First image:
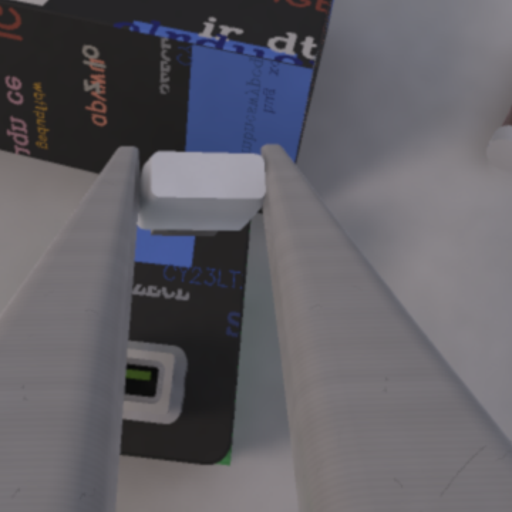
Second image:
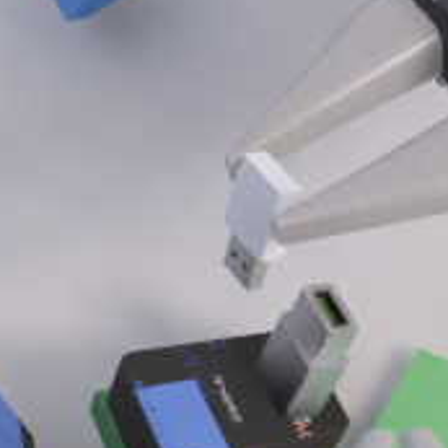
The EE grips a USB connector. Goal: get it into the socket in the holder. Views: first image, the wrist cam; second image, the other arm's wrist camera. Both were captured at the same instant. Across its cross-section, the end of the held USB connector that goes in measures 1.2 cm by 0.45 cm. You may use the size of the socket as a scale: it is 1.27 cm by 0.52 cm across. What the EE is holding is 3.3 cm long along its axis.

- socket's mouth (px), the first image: (123, 378)
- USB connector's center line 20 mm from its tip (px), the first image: (197, 197)

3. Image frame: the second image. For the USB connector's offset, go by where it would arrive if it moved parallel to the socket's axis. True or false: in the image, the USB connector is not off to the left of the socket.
False

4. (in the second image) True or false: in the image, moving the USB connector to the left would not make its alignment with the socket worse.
False

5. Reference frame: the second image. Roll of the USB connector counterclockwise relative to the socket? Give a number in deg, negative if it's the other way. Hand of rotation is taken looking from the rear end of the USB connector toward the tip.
7

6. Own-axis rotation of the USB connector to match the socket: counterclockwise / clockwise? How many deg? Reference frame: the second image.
7° clockwise
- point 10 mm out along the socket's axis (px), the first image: (117, 377)
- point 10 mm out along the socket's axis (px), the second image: (343, 283)
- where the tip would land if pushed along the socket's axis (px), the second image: (232, 297)
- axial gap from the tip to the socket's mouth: 8.5 mm
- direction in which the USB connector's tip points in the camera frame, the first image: [-0.15, 0.40, 0.90]
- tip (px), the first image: (182, 224)

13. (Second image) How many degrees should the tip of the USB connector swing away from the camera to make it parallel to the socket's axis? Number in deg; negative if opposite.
5

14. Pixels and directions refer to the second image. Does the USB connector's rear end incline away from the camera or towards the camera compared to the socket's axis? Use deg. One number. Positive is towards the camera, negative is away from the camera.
-5

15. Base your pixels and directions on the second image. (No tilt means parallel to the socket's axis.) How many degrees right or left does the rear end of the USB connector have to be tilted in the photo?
6° right.

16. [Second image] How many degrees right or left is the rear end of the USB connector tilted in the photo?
6° left.
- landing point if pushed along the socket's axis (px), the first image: (183, 233)
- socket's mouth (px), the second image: (330, 308)
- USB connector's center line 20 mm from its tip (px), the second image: (260, 214)
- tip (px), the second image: (241, 275)
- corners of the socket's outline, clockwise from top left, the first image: (91, 359), (159, 367), (155, 398), (85, 389)
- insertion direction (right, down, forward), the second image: [-0.40, 0.65, 0.65]

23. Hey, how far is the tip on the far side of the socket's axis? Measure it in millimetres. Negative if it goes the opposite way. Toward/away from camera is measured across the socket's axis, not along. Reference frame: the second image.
-13.4

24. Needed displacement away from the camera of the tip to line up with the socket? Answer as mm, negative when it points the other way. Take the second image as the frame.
13.4
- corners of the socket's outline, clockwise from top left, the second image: (313, 292), (328, 290), (348, 324), (333, 326)

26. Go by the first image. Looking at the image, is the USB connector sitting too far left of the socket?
No

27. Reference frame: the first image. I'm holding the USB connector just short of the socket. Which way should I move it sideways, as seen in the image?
Left.
